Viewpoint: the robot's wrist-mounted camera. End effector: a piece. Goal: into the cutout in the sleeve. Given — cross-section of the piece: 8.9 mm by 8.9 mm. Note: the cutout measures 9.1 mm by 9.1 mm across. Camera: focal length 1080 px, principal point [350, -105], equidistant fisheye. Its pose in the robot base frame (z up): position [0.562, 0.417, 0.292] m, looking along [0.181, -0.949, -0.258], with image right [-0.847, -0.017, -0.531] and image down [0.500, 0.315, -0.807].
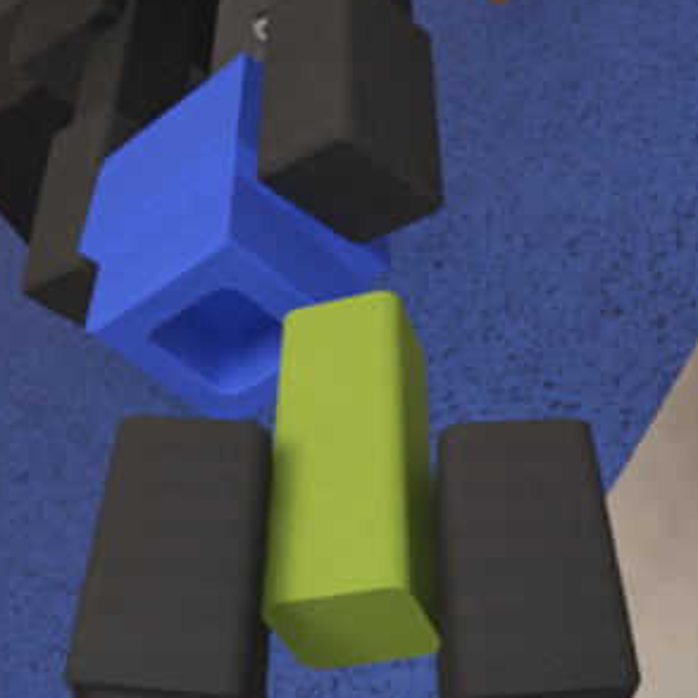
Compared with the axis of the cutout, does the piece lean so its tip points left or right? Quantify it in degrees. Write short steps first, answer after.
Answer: Tip at [355, 341]
20 mm back along its center line: [353, 564]
If it were straight, that would be at [366, 566]
The difference has a component of 12.7 px left
At about 16.51 px/mm, that's 12.7 / 16.51 = 0.8 mm
Its tail end leans asin(0.8 / 20) = 2° that way, so its tip points right
=> 2 degrees right

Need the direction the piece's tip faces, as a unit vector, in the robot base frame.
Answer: [-0.02, -1.00, 0.05]

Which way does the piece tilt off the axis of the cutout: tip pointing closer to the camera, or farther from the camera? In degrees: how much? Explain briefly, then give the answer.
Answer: Tip at [355, 341]
20 mm back along its center line: [353, 564]
If it were straight, that would be at [366, 566]
The difference has a component of 2.1 px closer to the camera
At about 8.25 px/mm, that's 2.1 / 8.25 = 0.3 mm
Its tail end leans asin(0.3 / 20) = 1° that way, so its tip points farther from the camera
=> 1 degree farther

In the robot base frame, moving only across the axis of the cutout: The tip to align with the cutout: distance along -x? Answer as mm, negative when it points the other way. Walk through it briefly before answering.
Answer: Move right ≈ -9.7 mm, along [-0.82, -0.05, -0.57]
Move farther from the camera ≈ 3.0 mm, along [0.57, -0.07, -0.82]
x: -9.7 × -0.82 + 3.0 × 0.57 = 9.7 mm
=> -9.7

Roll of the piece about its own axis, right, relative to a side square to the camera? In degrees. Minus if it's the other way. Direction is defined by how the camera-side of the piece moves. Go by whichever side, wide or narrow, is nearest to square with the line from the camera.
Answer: -18

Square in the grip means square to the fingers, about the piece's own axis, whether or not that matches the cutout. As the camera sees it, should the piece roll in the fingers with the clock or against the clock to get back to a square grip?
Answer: with the clock

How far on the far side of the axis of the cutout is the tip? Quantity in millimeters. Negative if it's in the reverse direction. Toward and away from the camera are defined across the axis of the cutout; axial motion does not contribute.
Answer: -3.0

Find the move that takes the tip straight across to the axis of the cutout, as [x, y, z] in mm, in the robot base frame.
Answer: [9.6, 0.3, 3.1]

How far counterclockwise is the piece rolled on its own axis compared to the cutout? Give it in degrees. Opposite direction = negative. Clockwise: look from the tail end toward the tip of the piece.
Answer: -23

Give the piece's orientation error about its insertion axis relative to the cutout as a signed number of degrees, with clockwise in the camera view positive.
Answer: 23°

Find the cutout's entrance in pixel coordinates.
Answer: [226, 344]

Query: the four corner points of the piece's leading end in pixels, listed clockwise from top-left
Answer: [278, 313], [396, 287], [429, 366], [318, 390]

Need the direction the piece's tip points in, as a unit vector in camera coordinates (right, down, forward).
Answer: [0.01, -0.37, 0.93]

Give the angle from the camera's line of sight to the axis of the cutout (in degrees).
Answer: 47

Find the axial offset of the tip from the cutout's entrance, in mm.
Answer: 2.2

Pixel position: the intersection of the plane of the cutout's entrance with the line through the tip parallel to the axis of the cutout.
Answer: [354, 321]
